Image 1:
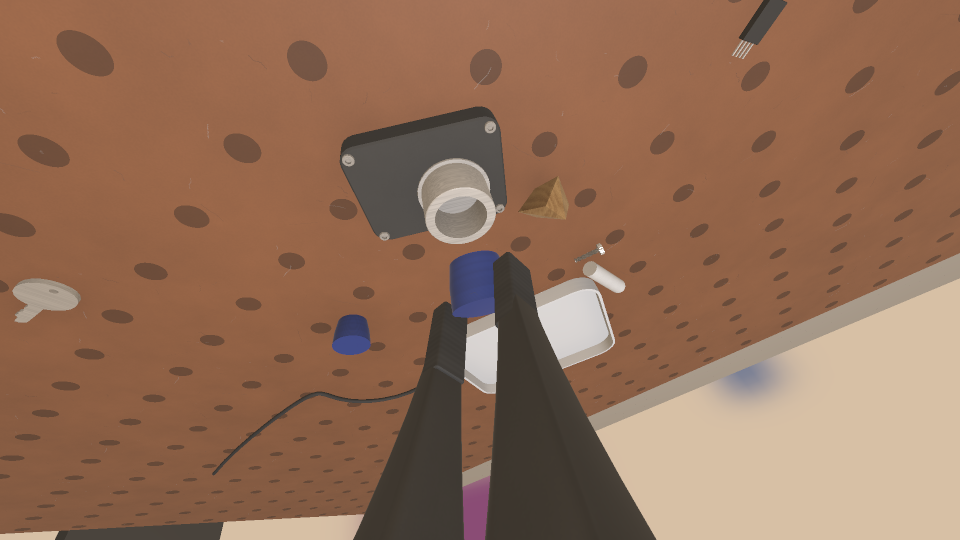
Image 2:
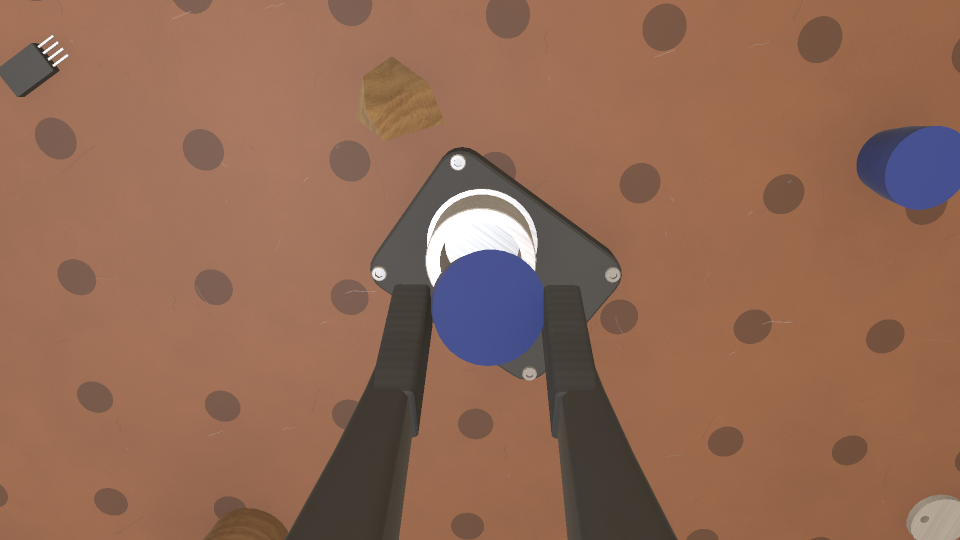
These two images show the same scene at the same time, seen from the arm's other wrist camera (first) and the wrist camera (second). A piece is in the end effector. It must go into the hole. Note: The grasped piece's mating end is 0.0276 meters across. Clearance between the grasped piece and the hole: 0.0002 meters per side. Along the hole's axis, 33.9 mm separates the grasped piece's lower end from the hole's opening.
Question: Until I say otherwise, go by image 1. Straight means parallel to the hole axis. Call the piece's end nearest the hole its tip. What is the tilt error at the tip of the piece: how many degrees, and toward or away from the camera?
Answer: 21° toward the camera
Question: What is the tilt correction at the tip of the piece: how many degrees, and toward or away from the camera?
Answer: 21° away from the camera
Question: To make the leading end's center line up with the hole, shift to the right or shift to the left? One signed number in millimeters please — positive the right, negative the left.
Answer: -0.7
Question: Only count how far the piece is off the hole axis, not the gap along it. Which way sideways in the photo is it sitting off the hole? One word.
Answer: right
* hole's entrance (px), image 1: [461, 218]
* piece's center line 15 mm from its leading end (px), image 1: [481, 292]
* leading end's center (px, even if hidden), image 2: [473, 300]
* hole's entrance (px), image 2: [480, 262]
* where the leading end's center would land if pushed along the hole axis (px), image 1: [462, 216]
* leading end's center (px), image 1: [474, 262]
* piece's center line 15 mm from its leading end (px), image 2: [484, 305]
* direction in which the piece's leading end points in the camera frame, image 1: [-0.22, -0.91, 0.35]
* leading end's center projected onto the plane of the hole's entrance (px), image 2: [477, 264]
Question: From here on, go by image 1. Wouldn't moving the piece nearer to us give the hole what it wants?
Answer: No
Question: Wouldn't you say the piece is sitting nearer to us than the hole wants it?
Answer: Yes
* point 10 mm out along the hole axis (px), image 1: [464, 230]
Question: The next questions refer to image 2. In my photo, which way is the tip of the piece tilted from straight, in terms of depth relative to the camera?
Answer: Away from the camera
